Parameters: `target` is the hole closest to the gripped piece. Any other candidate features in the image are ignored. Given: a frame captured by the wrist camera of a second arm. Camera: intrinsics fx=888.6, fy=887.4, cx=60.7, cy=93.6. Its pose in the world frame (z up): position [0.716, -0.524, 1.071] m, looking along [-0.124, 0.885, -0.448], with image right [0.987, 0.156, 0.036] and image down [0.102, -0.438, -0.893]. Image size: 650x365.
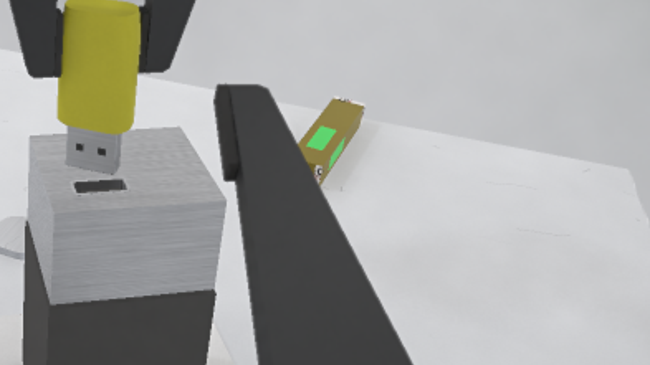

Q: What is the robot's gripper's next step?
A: Twist the gripped piece 30 deg anticlockwise, as seen from its top. Shift the gripped piece 2 mm to the right and 4 mm further from the camera. Then push it straight in.
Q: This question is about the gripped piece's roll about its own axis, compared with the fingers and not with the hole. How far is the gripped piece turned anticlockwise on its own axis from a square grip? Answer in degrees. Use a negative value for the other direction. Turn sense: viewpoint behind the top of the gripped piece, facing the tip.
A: -30
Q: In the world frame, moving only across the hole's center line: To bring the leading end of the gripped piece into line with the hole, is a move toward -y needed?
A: No
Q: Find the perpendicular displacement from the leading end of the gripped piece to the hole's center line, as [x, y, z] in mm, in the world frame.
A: [1.7, 4.1, 0.0]
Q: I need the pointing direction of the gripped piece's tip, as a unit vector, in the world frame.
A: [0.00, 0.00, -1.00]
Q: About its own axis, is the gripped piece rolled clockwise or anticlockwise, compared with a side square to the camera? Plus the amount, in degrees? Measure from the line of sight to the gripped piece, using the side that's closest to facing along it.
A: Clockwise, 16 deg
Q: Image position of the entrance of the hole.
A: [100, 186]
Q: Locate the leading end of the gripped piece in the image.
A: [92, 166]
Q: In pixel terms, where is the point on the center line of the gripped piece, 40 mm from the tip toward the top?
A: [101, 5]
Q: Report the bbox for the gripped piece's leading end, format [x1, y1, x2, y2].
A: [65, 156, 119, 176]
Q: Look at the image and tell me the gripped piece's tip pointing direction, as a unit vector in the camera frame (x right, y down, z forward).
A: [-0.03, 0.89, 0.45]
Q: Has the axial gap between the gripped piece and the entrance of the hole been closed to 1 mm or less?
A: No
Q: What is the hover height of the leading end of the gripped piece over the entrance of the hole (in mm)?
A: 8 mm
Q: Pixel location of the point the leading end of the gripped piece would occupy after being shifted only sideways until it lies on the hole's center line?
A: [101, 158]
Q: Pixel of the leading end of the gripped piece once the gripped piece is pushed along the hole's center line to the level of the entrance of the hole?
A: [90, 194]
